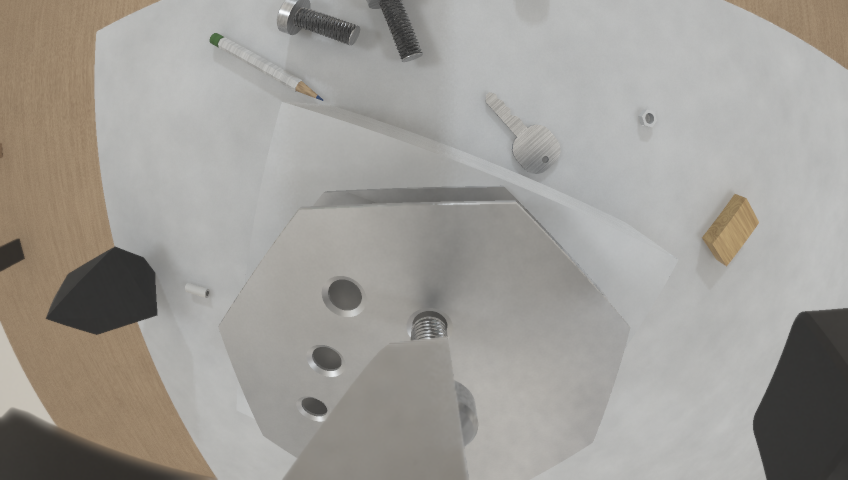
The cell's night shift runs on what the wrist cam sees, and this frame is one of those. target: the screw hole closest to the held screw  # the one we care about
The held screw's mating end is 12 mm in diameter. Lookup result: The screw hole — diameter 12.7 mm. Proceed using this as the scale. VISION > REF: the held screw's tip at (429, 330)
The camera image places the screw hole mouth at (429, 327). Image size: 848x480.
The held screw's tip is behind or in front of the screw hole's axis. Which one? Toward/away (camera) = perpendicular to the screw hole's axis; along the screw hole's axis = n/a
In front
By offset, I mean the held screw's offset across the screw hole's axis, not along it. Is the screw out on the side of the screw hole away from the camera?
No
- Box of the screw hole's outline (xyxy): [412, 312, 447, 342]
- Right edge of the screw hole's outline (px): (447, 329)
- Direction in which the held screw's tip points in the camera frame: [0.00, -0.31, 0.95]
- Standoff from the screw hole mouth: 9 mm
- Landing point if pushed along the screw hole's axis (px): (430, 316)
